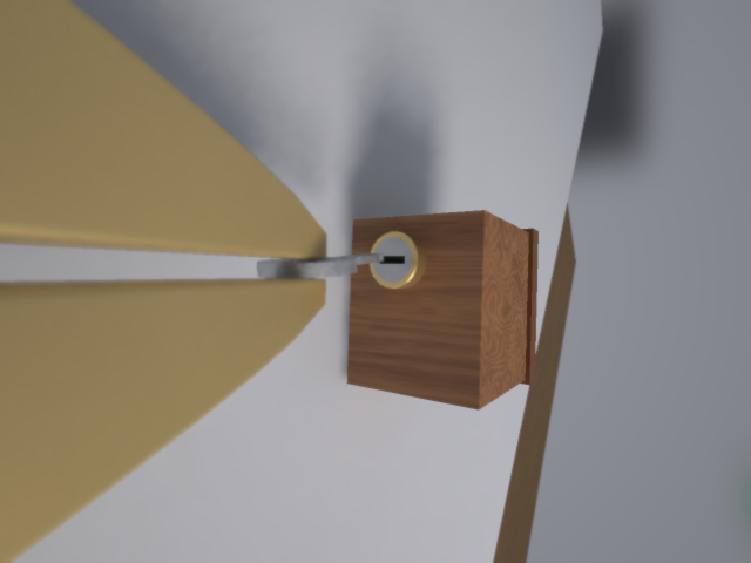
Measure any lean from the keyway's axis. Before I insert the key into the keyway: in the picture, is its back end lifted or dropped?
Dropped
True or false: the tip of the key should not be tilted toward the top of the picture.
True
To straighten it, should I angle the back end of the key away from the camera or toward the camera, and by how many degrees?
Away from the camera, 8 degrees
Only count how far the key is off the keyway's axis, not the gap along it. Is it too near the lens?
Yes
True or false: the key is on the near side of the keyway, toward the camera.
True
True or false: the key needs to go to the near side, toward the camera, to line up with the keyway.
False
